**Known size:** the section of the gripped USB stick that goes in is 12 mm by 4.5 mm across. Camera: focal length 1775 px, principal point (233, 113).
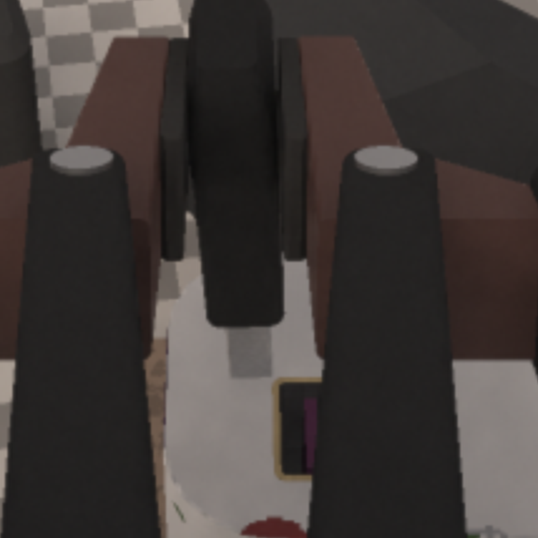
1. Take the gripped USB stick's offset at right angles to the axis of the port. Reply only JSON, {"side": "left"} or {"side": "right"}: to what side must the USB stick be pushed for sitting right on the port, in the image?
{"side": "right"}

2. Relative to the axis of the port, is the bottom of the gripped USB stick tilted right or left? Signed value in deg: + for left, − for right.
-3

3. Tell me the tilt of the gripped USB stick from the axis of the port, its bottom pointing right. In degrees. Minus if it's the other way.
3

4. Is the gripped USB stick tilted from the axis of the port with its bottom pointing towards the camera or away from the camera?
Away

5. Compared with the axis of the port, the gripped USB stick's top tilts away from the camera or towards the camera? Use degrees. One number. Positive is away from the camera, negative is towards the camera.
-4

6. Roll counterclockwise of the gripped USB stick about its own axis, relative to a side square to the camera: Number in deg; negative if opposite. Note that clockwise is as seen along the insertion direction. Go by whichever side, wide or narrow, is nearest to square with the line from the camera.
-3

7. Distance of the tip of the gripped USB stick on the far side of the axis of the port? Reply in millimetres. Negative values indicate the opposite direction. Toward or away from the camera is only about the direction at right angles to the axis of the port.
3.1

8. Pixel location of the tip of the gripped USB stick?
(250, 333)

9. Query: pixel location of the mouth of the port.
(303, 427)

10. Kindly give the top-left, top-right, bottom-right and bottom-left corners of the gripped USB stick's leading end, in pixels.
(229, 289), (270, 288), (272, 378), (229, 380)

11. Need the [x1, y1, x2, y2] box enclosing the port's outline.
[278, 382, 329, 475]

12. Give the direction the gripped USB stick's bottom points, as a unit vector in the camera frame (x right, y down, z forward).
[0.05, 0.70, 0.72]

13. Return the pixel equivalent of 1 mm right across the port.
9.1

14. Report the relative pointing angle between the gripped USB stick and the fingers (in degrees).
64

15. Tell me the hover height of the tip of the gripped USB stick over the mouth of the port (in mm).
12.0

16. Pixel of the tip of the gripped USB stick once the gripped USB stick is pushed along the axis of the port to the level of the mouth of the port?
(250, 403)
